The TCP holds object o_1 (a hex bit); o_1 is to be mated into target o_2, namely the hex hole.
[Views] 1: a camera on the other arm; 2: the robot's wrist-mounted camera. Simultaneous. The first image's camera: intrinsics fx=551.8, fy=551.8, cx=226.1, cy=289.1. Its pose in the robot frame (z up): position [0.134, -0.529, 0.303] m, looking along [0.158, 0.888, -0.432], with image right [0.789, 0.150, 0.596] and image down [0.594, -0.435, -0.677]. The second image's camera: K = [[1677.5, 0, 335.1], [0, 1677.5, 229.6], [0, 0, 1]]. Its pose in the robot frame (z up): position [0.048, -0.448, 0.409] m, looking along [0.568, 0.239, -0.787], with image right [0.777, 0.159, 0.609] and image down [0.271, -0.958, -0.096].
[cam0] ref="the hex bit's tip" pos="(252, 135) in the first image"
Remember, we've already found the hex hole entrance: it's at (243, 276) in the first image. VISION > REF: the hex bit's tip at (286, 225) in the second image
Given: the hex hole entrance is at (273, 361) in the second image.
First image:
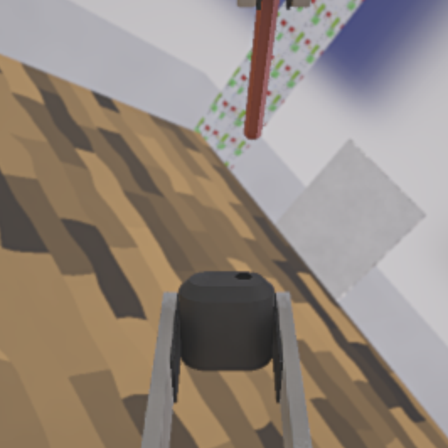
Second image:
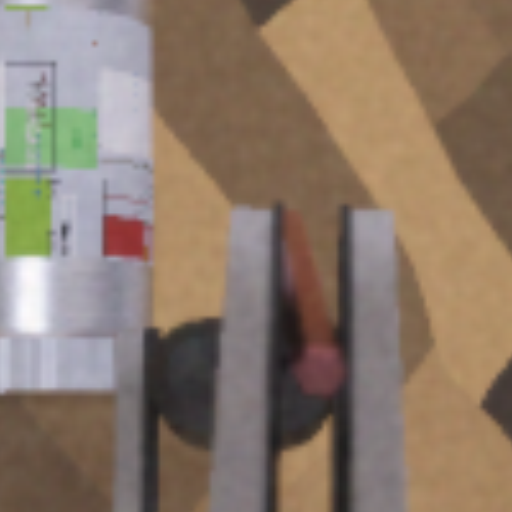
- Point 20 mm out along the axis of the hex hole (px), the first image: (245, 188)
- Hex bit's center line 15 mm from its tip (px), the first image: (260, 70)
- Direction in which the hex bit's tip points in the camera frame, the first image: [-0.06, 0.62, 0.78]
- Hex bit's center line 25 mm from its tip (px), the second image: (299, 285)
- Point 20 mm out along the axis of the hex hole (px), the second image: (269, 328)
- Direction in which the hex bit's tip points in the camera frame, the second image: [-0.07, -0.20, 0.98]
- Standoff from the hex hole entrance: 29.1 mm
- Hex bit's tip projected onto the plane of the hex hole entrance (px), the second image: (289, 288)
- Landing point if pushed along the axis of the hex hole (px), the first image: (249, 261)

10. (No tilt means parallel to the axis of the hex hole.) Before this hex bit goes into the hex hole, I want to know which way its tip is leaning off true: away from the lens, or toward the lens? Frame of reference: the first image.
Away from the lens

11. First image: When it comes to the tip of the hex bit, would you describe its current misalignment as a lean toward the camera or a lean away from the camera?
Away

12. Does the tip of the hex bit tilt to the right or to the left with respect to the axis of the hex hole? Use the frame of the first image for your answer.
Left

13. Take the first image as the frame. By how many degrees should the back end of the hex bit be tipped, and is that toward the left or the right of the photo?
5°, toward the left.

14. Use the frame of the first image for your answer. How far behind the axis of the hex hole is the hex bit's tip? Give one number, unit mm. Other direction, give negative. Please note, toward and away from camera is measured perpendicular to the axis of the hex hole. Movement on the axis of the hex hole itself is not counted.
8.6

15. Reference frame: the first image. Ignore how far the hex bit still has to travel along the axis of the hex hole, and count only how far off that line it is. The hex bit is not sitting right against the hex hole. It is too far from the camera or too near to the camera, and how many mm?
Too far from the camera, by 8.6 mm.

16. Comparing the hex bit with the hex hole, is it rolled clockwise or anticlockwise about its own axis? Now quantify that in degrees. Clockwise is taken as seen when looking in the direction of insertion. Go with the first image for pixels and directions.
Can't tell exactly from this view: somewhere between 21° clockwise and 15° anticlockwise. I'd look again from closer, or from another side.
